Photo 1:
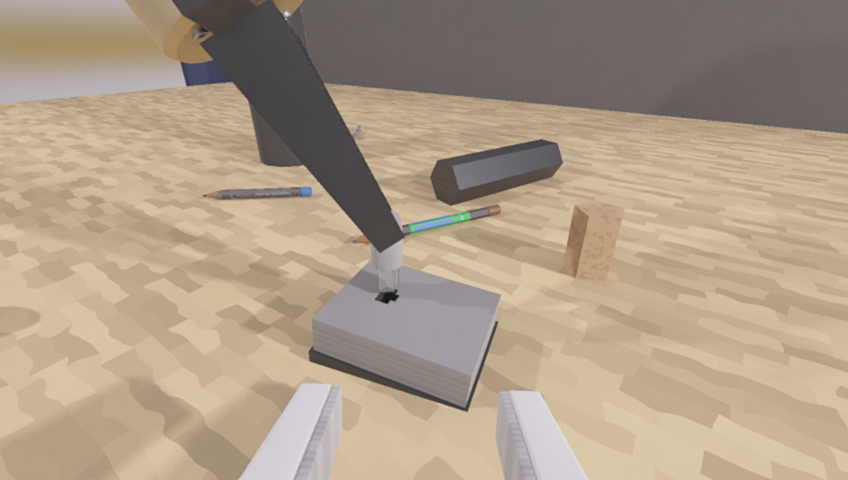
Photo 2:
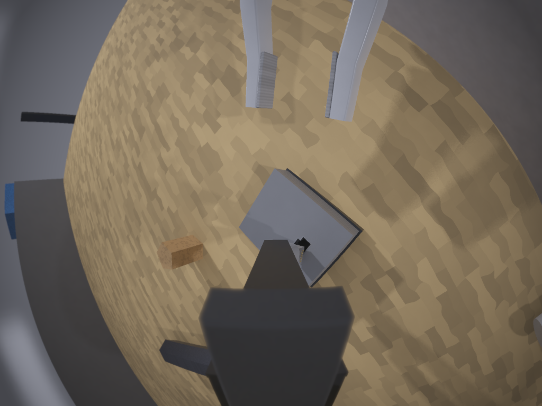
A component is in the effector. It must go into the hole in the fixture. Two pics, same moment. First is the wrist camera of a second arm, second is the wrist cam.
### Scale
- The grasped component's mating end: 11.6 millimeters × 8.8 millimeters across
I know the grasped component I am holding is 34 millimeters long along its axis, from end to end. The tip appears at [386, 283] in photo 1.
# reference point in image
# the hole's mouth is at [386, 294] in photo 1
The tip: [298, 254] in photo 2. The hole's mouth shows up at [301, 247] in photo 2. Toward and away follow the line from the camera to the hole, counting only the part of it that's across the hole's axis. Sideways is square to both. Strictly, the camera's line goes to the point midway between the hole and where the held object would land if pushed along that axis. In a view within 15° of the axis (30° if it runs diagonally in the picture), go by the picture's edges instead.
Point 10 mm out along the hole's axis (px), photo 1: [387, 277]
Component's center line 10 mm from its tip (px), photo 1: [386, 266]
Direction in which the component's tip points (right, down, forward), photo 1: [-0.05, 0.81, 0.58]
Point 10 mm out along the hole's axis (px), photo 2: [294, 250]
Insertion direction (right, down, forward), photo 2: [0.56, -0.03, 0.83]
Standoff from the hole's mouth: 0.003 m
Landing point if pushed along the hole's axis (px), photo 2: [300, 253]
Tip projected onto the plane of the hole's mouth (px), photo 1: [386, 289]

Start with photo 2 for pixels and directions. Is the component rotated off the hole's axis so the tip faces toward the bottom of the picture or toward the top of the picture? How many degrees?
2° down

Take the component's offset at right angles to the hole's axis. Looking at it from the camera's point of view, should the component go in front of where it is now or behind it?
front

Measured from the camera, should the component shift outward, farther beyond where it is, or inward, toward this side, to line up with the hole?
Inward

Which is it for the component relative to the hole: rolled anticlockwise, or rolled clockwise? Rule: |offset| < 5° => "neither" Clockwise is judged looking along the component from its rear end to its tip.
Anticlockwise

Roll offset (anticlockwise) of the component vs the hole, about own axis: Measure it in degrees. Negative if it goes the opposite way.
30

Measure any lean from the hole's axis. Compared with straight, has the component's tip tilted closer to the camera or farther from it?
Farther from the camera.

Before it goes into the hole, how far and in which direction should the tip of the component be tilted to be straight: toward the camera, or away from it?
6° toward the camera

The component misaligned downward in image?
Yes
